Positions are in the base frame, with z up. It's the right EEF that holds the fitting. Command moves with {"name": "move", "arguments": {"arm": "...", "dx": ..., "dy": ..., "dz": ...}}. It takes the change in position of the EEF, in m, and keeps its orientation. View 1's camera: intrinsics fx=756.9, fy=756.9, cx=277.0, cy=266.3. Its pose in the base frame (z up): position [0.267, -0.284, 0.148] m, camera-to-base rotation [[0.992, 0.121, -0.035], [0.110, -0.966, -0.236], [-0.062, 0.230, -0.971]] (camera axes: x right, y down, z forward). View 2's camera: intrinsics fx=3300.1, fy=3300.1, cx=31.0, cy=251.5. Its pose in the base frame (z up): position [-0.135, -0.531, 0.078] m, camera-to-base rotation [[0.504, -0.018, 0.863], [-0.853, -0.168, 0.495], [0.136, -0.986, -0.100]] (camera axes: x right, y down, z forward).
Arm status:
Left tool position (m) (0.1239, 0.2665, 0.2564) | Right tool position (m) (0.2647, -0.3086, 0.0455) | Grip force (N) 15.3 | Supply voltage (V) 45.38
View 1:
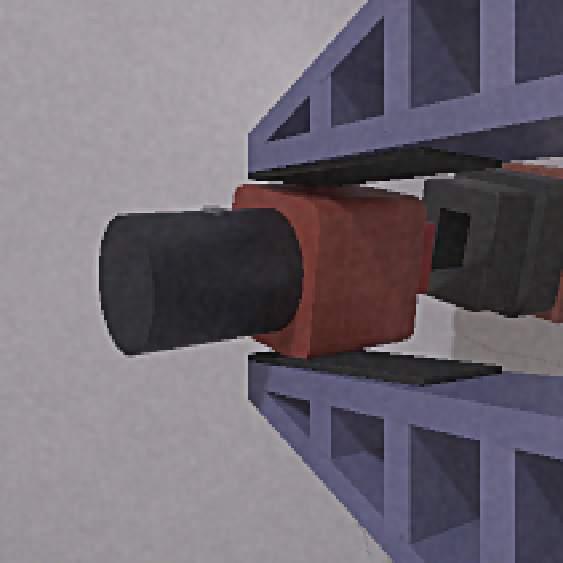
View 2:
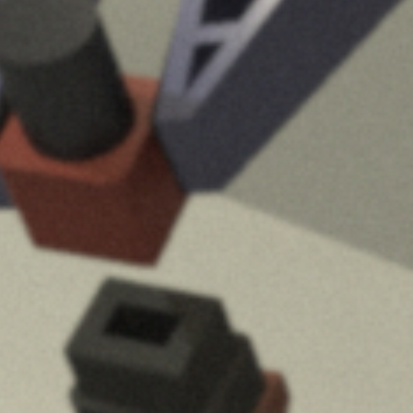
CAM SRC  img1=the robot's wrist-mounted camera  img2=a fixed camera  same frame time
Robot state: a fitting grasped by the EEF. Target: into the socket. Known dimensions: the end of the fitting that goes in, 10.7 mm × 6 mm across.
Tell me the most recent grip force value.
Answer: 15.3 N

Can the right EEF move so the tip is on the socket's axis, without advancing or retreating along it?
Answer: {"name": "move", "arguments": {"arm": "right", "dx": -0.0026, "dy": 0.0001, "dz": -0.0028}}
